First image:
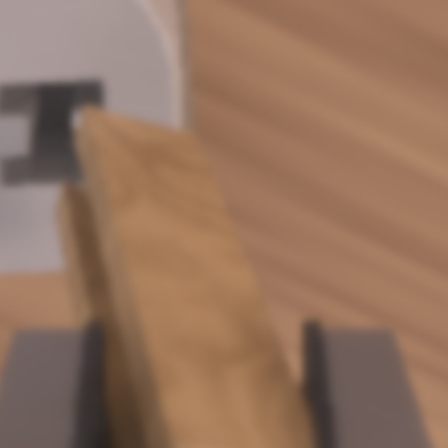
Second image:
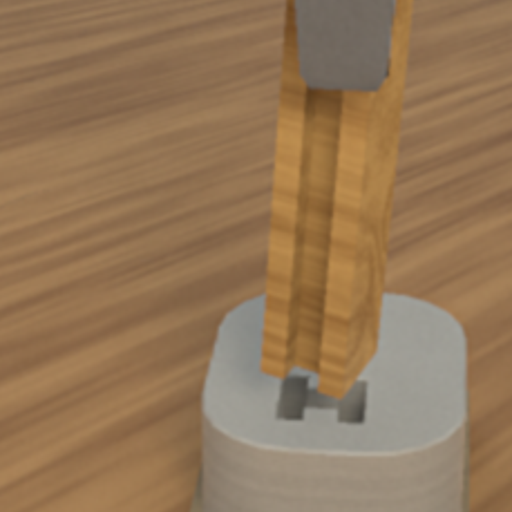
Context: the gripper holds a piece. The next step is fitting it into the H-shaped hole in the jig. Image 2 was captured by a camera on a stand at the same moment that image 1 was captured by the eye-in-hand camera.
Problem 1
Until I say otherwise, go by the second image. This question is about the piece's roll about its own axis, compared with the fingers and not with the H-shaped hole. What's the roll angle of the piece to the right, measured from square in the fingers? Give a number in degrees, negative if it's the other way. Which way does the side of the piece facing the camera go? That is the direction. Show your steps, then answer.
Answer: Across its leading end, its midline runs from [279, 350] to [359, 377]
Square in the fingers, that would run from [275, 357] to [362, 369]
So it's rolled about 17° to the left
Answer: -17

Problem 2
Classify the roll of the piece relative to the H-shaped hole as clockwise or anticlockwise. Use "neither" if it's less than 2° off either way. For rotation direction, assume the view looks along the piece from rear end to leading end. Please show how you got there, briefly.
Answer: Across its leading end, its midline runs from [279, 350] to [359, 377]
Matched to the H-shaped hole, that would run from [275, 359] to [363, 368]
So it's rolled about 20° clockwise
Answer: Clockwise

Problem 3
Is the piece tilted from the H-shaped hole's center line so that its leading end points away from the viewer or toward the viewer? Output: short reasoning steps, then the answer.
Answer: If it were straight, the piece would be seen about 61° from end-on
It's seen about 53° from end-on
Its rear end leans 61 - 53 = 8° toward the viewer, so its leading end points away from the viewer
Answer: Away

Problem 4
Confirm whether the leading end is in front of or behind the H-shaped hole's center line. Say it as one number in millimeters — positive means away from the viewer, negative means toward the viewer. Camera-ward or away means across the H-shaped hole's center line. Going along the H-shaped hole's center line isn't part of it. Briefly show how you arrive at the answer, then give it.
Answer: The second image: leading end at [319, 363], H-shaped hole at [322, 398]
The first image: leading end at [123, 170], H-shaped hole at [50, 134]
Let g be the gap along the axis, d the offset away from the second image's camera, and s the offset to the right in the second image
s ≈ -0.5 mm
In the second image it looks 3.9 mm out along the axis: 0.87 g + 0.5 d = 3.9
In the first image it looks 6.9 mm across the axis (right is positive): -0.95 d - 0.3 s = 6.9
Solving: g = 8.6 mm, d = -7.1 mm
Answer: -7.1
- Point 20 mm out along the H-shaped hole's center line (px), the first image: [34, 230]
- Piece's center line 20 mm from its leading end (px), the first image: [149, 259]
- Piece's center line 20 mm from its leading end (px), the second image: [331, 218]
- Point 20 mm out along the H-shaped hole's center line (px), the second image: [325, 247]
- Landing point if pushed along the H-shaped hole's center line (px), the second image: [317, 429]
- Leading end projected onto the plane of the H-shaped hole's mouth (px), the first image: [126, 131]
